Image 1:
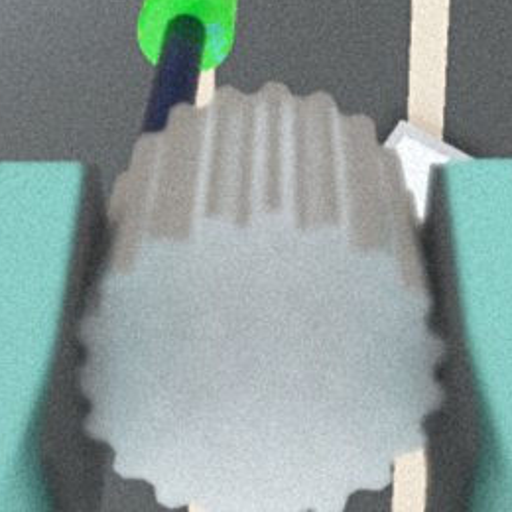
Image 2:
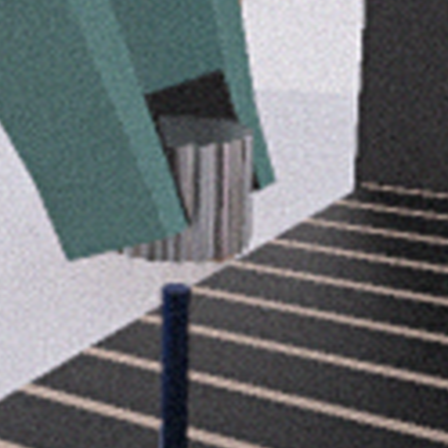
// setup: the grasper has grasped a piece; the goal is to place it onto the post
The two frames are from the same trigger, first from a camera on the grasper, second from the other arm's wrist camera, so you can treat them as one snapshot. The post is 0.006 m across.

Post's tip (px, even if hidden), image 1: (152, 201)
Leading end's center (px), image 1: (264, 221)
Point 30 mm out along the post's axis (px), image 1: (113, 397)
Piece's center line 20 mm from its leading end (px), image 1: (260, 363)
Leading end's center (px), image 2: (176, 241)
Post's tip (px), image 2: (175, 287)
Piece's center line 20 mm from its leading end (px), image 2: (177, 138)
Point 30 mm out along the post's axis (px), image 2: (177, 144)
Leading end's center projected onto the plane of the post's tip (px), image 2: (175, 310)
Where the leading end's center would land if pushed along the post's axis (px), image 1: (266, 146)
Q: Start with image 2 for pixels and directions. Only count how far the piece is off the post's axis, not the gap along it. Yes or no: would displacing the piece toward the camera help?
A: No
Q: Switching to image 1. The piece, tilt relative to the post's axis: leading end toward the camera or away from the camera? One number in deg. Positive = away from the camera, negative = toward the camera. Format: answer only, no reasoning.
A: 0
